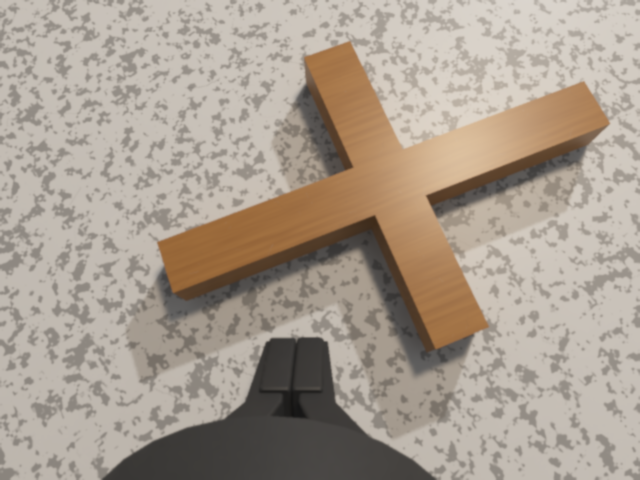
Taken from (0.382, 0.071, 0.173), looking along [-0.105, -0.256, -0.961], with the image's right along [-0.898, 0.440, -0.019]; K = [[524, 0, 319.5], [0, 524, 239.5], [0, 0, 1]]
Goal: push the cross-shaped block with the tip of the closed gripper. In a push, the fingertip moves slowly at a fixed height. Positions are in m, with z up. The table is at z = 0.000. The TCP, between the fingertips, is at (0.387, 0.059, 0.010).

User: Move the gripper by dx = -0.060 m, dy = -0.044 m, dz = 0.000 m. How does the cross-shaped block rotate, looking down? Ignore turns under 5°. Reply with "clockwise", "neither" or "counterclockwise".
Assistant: neither
